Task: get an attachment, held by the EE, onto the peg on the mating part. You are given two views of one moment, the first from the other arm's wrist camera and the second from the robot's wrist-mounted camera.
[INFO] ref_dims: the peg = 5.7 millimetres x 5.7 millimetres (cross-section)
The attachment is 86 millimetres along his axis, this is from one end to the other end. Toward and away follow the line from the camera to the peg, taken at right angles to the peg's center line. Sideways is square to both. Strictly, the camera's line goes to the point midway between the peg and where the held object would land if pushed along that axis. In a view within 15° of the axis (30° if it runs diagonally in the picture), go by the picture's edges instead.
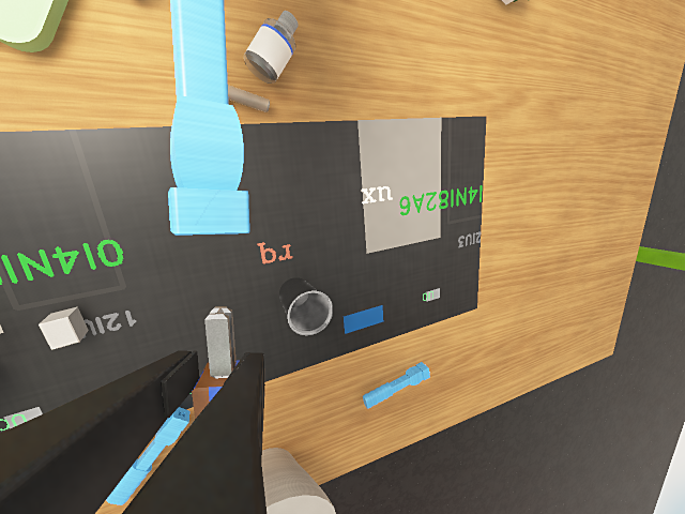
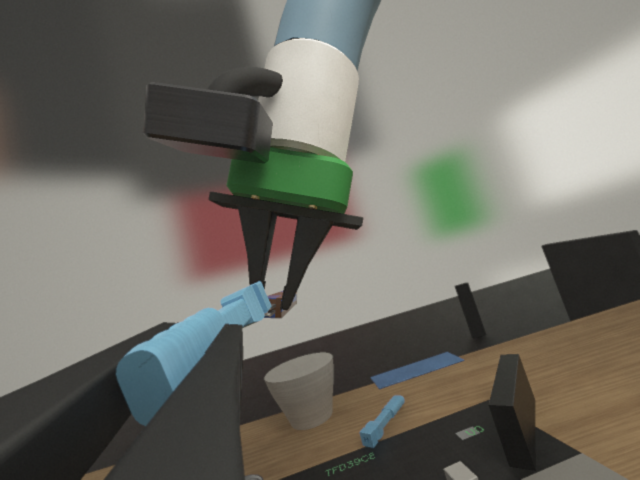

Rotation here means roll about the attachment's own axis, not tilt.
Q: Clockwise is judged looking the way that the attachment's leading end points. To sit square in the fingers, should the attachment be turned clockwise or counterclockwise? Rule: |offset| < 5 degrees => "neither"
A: Clockwise
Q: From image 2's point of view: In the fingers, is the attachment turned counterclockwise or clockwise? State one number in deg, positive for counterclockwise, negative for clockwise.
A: +25
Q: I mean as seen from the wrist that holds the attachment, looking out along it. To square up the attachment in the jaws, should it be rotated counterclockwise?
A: No
